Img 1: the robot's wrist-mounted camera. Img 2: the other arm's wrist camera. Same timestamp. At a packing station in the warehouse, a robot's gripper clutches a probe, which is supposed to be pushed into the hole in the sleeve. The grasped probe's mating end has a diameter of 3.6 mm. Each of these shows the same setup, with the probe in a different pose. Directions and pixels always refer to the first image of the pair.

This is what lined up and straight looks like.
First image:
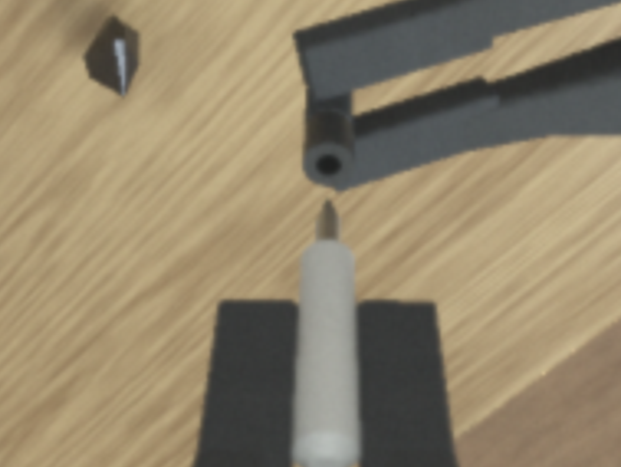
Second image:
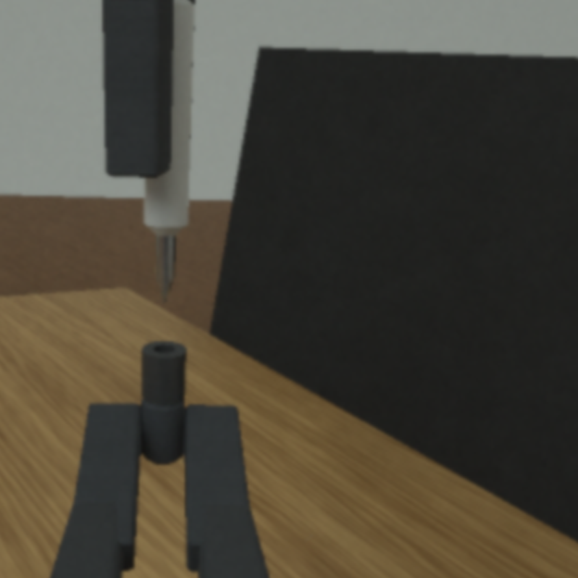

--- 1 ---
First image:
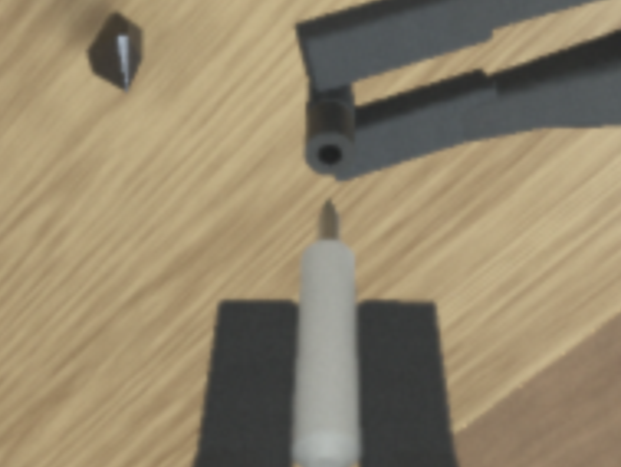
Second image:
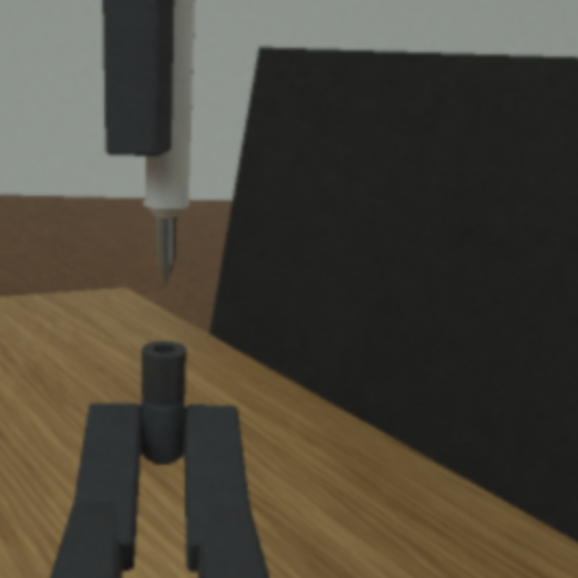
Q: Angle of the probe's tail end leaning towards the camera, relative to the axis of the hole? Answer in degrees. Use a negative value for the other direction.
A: 0

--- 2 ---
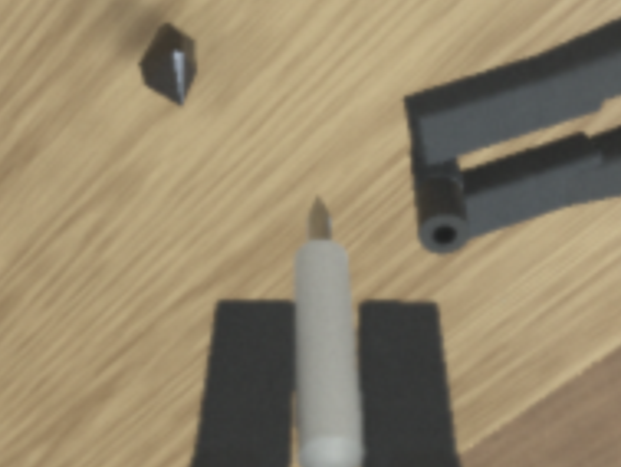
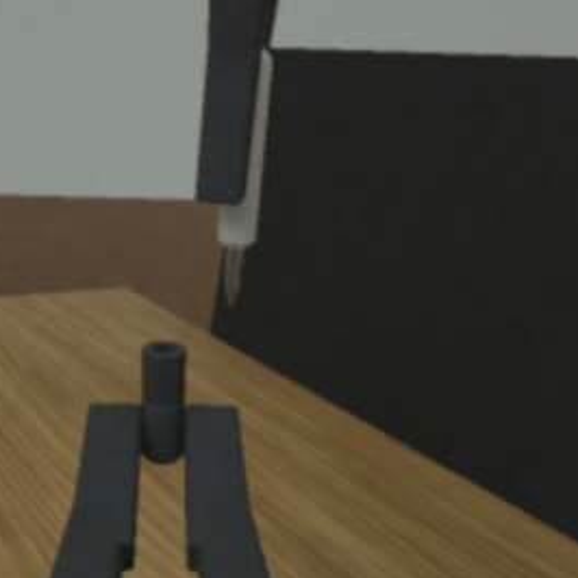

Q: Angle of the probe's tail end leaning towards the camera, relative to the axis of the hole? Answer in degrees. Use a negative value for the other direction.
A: 1

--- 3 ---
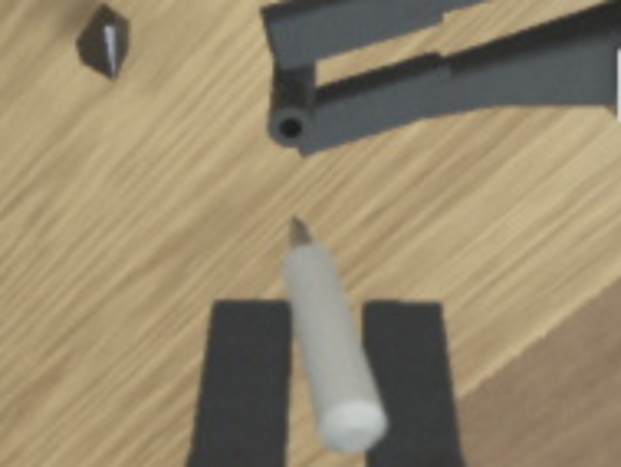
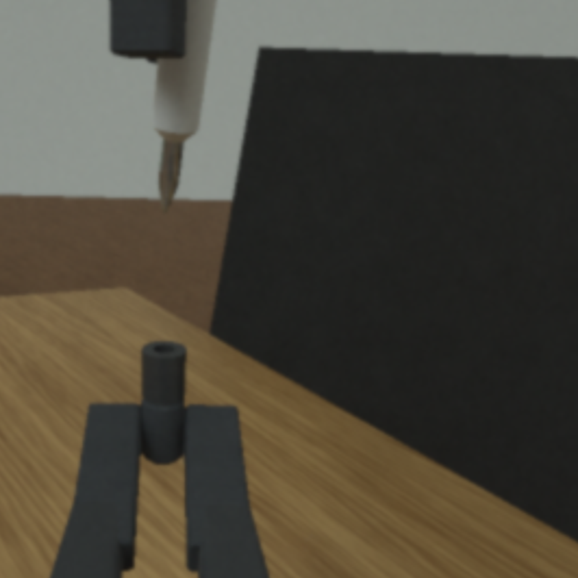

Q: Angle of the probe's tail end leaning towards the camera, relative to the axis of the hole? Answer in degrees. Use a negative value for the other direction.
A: 9
